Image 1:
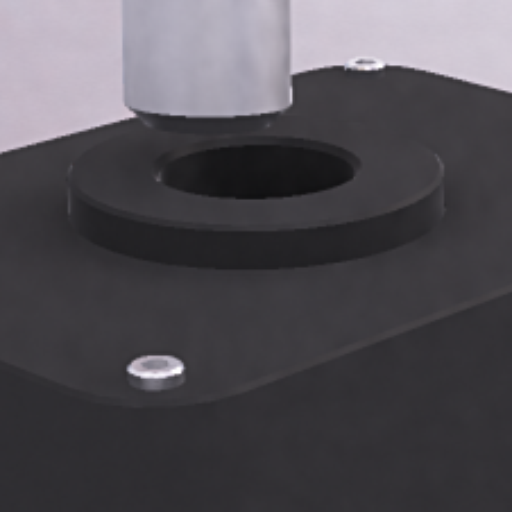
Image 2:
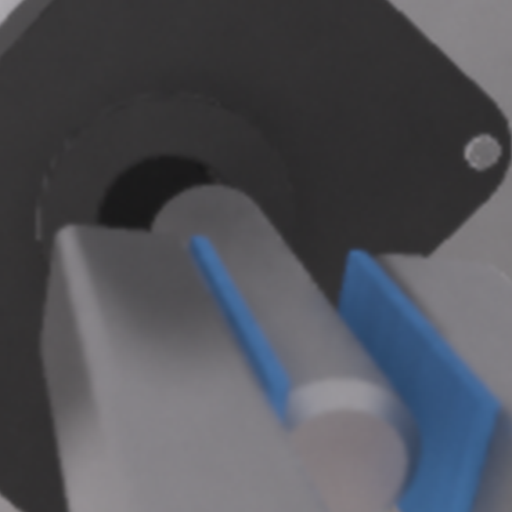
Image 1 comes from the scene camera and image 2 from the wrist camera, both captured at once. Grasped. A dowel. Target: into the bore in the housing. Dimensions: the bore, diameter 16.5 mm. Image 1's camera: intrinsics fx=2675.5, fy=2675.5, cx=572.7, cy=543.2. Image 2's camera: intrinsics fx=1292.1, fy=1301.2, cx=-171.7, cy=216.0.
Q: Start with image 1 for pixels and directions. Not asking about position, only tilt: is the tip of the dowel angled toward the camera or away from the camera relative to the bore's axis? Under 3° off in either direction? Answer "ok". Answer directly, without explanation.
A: Toward

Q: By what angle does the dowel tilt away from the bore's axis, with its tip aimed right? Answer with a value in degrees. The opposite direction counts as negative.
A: -1

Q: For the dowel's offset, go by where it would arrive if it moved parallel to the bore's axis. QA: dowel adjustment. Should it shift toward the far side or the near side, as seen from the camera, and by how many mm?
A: Near side, 1.2 mm

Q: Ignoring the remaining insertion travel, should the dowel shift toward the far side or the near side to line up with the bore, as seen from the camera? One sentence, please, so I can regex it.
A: It should shift toward the near side.

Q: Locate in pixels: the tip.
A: [208, 123]

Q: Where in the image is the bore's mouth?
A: [256, 166]

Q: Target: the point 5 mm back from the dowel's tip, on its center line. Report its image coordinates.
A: [207, 63]

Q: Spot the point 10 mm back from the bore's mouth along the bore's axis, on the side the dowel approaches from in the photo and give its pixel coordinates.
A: [252, 49]

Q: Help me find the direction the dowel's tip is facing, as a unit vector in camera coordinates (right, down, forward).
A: [-0.03, 0.95, 0.32]

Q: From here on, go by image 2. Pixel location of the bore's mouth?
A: [167, 222]

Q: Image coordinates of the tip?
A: [205, 235]

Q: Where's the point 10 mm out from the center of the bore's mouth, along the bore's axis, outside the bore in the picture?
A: [183, 241]

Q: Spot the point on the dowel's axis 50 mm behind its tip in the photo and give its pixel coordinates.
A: [319, 431]

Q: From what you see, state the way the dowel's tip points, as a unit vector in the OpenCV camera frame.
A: [0.08, -0.32, 0.94]

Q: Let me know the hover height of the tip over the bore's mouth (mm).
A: 3.4 mm

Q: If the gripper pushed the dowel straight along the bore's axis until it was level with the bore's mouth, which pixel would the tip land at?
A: [199, 229]

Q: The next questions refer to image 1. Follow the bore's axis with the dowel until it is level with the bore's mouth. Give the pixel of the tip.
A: [210, 163]
